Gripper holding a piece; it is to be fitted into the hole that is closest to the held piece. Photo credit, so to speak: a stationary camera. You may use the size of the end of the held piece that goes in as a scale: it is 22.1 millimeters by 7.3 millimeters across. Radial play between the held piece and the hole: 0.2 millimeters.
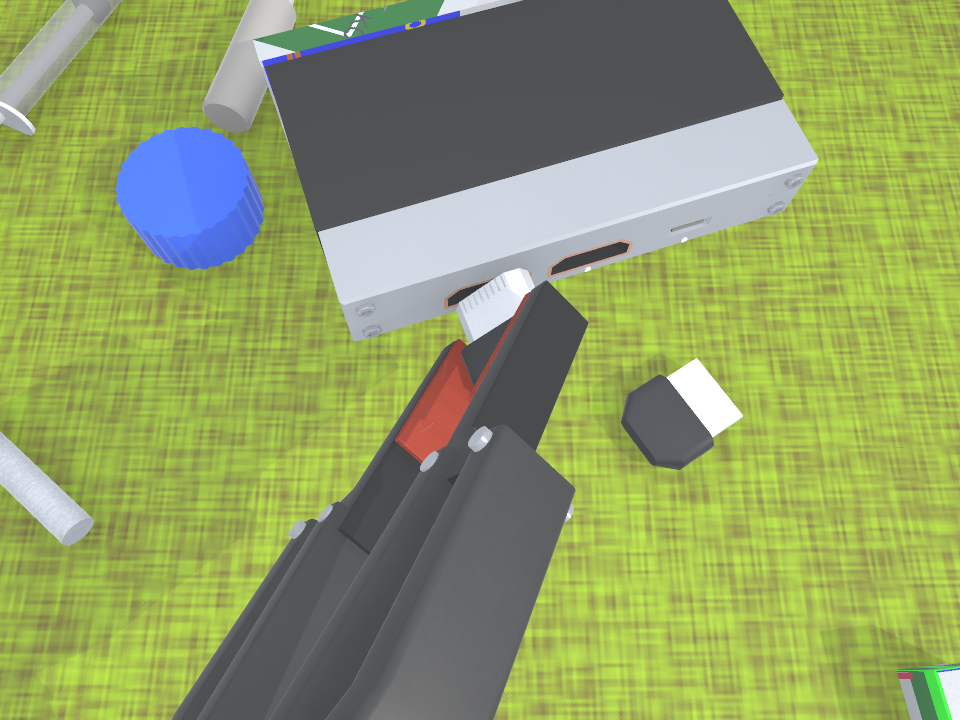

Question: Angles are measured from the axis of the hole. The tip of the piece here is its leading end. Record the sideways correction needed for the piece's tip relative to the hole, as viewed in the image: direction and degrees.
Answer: Right, 2°
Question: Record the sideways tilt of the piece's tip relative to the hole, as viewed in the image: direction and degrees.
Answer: Left, 2°
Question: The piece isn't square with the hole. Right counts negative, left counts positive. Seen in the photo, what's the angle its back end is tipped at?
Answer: -2°
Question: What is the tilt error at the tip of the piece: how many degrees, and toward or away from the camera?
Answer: 2° toward the camera
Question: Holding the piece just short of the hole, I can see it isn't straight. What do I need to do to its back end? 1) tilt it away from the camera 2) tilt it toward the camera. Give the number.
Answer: 2
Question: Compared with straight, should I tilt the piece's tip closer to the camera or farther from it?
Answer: Farther from the camera.
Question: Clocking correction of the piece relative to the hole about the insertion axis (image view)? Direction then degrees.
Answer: CW 37 deg
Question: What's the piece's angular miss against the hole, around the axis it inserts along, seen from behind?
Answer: 37 degrees counterclockwise
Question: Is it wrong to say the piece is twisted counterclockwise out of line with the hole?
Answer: No
